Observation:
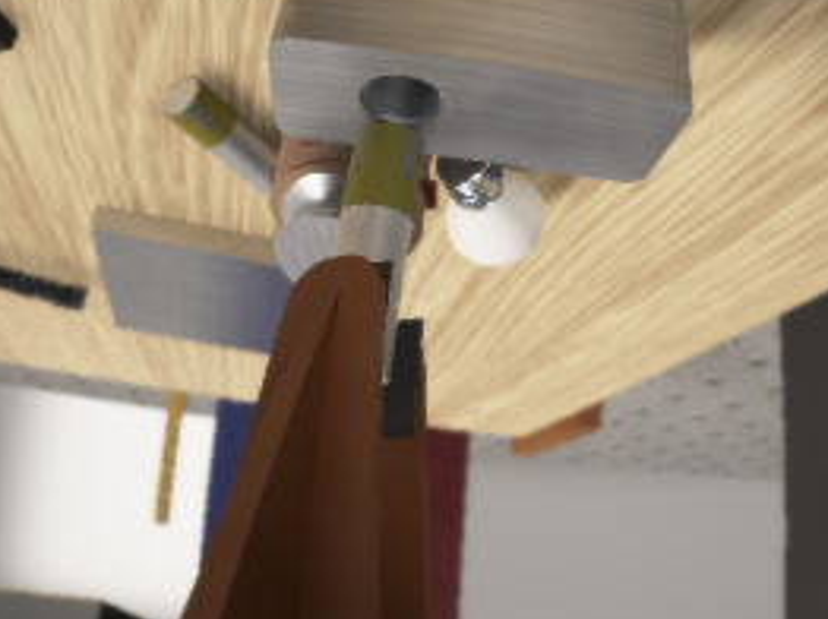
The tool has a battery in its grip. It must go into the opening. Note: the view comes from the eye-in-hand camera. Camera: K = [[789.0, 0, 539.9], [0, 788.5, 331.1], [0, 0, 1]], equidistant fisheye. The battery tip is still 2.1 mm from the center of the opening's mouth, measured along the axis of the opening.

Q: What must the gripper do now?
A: Shift the battery 1 mm to the right and 12 mm toward the viewer. Then guide it straight in.
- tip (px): (390, 139)
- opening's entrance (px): (401, 100)
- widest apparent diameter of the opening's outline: 77 px
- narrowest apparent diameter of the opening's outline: 43 px
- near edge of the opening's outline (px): (405, 78)
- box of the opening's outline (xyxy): [363, 78, 440, 121]
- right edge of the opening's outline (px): (439, 106)
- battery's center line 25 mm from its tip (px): (370, 251)
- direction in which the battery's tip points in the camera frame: [0.08, -0.95, 0.30]
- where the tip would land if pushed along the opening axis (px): (392, 130)
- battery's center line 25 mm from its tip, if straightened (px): (374, 250)
